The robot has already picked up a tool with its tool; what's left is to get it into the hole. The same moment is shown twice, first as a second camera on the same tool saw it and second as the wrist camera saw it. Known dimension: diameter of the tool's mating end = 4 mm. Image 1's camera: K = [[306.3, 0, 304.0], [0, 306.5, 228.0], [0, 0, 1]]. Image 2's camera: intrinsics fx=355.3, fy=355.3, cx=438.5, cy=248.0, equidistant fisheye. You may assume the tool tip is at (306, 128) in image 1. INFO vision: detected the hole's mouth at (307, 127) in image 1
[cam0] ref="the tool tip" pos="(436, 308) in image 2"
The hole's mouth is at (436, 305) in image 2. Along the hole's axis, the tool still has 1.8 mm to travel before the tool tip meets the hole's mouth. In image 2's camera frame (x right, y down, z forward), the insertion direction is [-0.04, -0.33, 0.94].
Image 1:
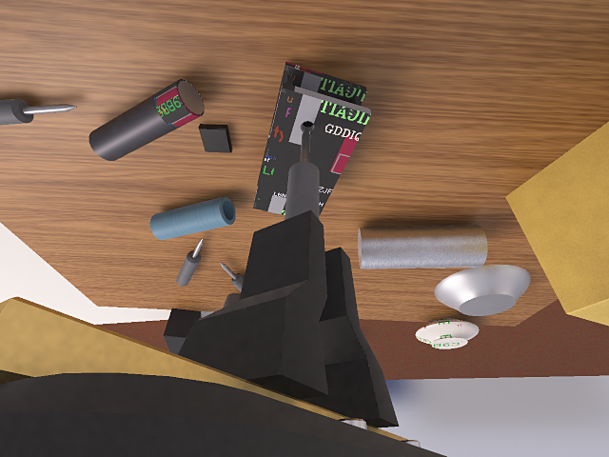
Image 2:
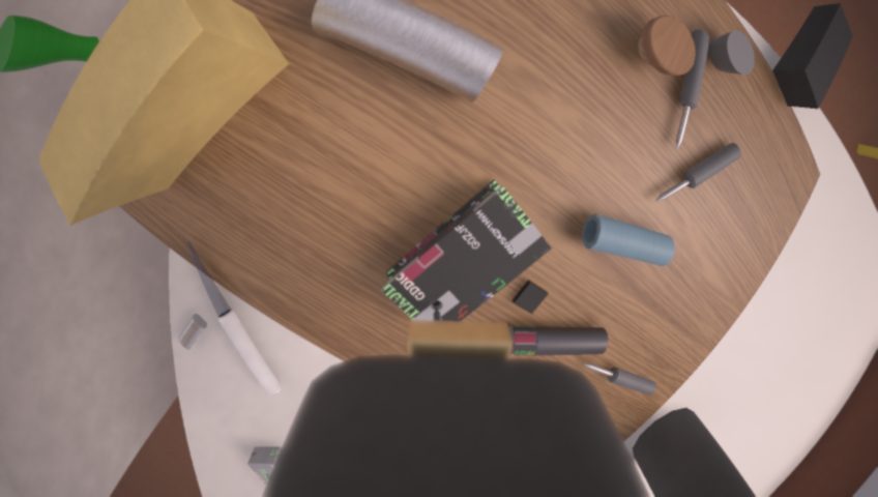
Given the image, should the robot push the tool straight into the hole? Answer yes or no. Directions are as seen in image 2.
No. Shift the tool 0.9 mm closer to the camera. Then slide it straight in.
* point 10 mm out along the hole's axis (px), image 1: (307, 140)
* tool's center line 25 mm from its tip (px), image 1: (304, 163)
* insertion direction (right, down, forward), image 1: [0.03, -0.78, 0.62]
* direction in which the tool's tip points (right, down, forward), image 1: [0.03, -0.78, 0.62]
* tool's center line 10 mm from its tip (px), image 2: (437, 318)
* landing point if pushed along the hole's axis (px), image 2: (436, 307)
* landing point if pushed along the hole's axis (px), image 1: (306, 126)
